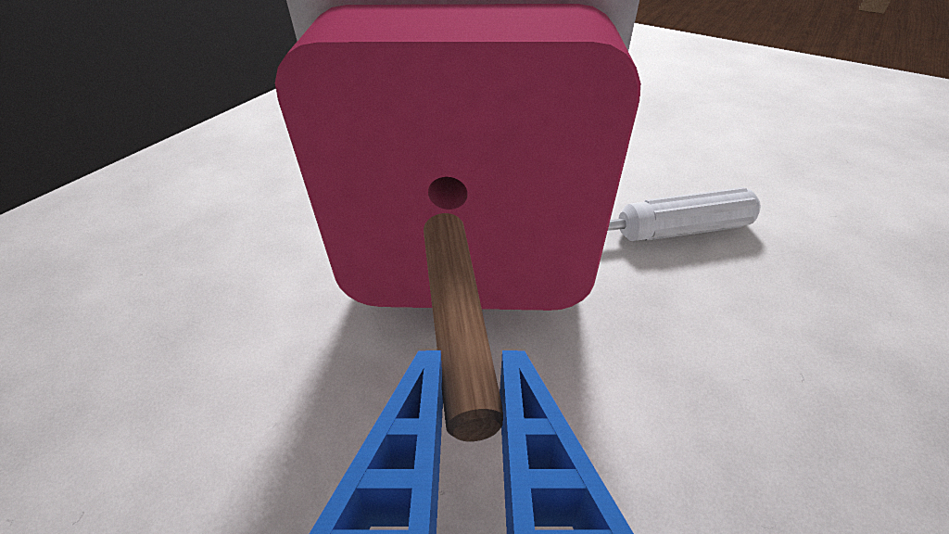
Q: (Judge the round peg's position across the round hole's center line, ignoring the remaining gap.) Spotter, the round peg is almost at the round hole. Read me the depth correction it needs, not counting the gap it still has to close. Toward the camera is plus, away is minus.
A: -3 mm

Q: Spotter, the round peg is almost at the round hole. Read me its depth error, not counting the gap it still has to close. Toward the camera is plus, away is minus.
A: +3 mm

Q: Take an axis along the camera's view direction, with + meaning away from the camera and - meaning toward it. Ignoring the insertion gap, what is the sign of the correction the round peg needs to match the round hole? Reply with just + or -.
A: +

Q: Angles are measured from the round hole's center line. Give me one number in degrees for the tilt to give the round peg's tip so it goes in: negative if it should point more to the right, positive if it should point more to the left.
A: -10°

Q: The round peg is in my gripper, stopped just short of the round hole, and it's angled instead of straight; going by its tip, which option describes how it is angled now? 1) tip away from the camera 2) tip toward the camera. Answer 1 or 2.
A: 1
